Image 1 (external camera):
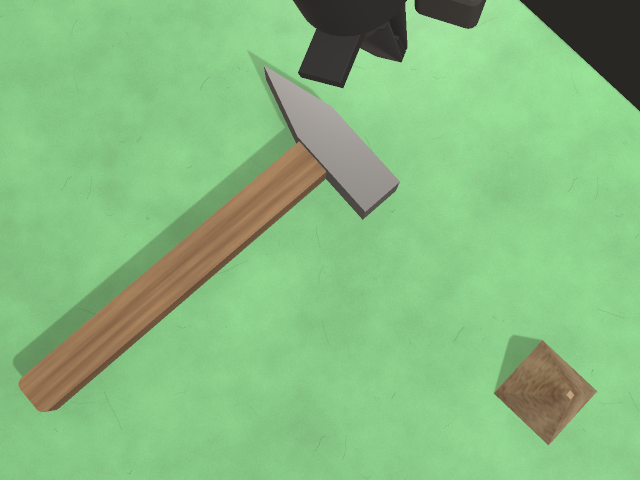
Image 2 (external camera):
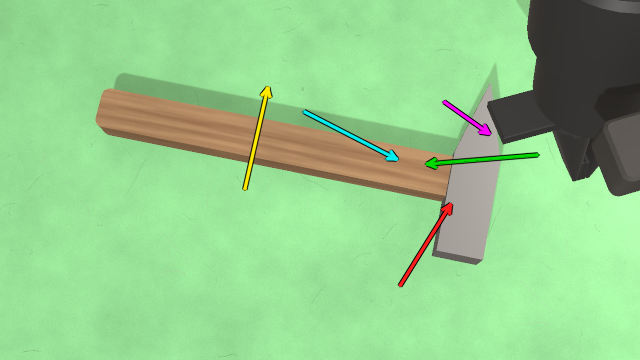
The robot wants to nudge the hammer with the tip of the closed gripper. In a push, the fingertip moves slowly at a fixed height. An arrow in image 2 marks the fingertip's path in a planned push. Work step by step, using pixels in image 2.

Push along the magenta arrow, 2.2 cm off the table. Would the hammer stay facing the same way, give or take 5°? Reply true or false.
Center of mass: (445, 183)
Path: (444, 102) to (488, 133)
Looking along the push, its line passes 4.0 cm left of the center of mass.
Pushing on the left turns it clockwise.
Answer: false
